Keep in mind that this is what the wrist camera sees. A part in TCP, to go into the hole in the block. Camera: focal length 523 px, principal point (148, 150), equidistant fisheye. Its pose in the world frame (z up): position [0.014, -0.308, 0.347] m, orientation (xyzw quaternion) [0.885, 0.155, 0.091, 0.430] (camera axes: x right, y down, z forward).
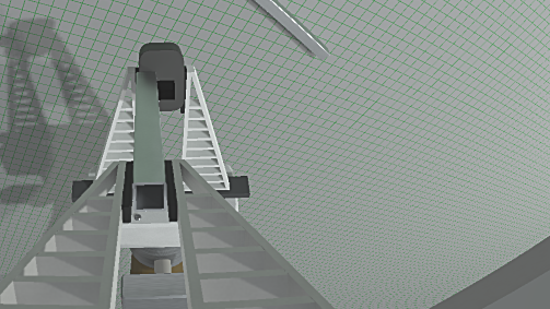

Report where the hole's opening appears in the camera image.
(164, 90)

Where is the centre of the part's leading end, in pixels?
(146, 81)

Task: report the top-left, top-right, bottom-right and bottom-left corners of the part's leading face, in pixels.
(136, 72), (156, 71), (156, 90), (136, 91)

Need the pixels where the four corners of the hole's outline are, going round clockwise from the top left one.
(154, 80), (174, 80), (174, 99), (154, 100)

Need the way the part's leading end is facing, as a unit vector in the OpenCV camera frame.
[-0.01, -0.41, 0.91]

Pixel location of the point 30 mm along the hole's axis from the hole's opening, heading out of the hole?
(166, 107)

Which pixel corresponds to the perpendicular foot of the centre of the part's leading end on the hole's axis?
(164, 90)

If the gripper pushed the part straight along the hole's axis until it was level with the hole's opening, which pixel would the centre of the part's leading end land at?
(146, 81)

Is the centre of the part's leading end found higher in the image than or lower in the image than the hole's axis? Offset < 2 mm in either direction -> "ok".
Higher

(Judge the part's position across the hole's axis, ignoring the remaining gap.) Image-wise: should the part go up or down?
Down

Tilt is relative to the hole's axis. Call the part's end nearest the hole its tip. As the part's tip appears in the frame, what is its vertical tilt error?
Tip tilted up

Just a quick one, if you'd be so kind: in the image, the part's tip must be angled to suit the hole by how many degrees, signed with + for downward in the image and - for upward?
+3°

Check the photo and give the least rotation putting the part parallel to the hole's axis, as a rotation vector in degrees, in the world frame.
[-2, -1, 0]

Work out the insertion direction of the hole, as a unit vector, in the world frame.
[0.20, -0.47, -0.86]

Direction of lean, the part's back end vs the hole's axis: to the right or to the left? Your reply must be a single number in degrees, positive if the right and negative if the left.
0

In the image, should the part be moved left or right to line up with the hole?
Right

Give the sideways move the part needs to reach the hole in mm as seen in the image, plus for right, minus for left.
+9 mm

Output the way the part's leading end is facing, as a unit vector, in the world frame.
[0.18, -0.43, -0.89]
